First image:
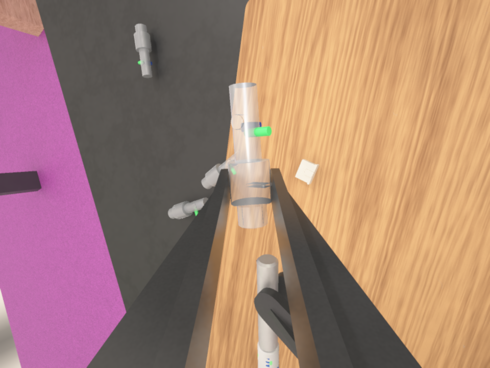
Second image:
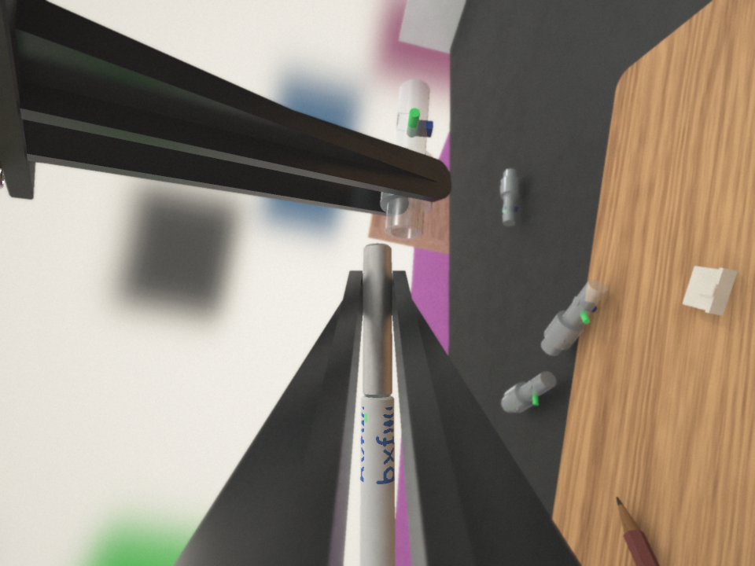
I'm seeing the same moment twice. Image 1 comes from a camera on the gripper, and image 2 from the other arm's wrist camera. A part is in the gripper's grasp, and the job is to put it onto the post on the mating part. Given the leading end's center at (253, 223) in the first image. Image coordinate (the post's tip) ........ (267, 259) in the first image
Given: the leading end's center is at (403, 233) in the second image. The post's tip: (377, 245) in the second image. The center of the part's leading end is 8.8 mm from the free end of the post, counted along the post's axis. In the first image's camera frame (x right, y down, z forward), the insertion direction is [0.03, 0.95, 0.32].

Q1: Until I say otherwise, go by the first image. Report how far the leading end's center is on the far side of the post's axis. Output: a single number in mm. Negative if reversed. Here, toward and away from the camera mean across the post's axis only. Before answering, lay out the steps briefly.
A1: The first image: leading end at (253, 223), post at (267, 259)
The second image: leading end at (403, 233), post at (377, 245)
Let g be the gap along the axis, d the offset away from the first image's camera, and s the offset to the right in the first image
s ≈ -6.3 mm
In the first image it looks 16.7 mm out along the axis: 0.83 g + 0.56 d + 0.02 s = 16.7
In the second image it looks 10.0 mm across the axis (right is positive): 0.81 d + 0.59 s = 10.0
Solving: g = 8.8 mm, d = 16.9 mm
Answer: 16.9
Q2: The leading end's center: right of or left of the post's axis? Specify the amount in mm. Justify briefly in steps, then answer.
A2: Leading end at (253, 223), post at (267, 259)
Gap along the axis ≈ 8.8 mm
Pushed straight on, it lands at (253, 239)
Its miss has a component of 13.4 px left
Scale that way ≈ 2.11 px/mm
Offset = 13.4 / 2.11 = 6.4 mm
Answer: 6.4 mm left
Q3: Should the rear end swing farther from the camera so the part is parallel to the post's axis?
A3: no
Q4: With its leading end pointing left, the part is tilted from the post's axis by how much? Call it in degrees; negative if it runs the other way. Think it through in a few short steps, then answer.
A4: Leading end at (253, 223)
50 mm back along its center line: (245, 120)
If it were straight, that would be at (250, 120)
The difference has a component of 5.4 px left
At about 2.22 px/mm, that's 5.4 / 2.22 = 2.4 mm
Its rear end leans asin(2.4 / 50) = 3° that way, so its leading end points right
Answer: -3
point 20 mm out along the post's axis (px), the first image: (267, 218)
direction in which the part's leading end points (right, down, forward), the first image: [0.08, 0.98, 0.17]
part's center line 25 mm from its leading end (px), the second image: (408, 174)
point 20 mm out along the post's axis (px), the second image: (377, 189)
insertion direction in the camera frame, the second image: [0.00, 0.99, -0.16]
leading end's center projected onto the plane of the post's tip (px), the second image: (404, 255)
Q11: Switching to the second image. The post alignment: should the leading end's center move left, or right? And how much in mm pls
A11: 9.5 mm left
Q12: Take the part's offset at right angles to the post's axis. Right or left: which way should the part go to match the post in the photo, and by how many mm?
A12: Left, 9.5 mm
